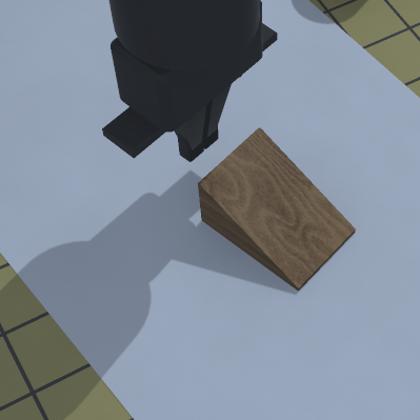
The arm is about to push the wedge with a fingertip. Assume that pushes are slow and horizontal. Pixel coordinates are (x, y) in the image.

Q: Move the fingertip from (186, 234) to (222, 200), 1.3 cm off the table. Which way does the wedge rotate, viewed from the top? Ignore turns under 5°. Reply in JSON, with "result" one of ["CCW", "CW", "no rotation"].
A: {"result": "CW"}
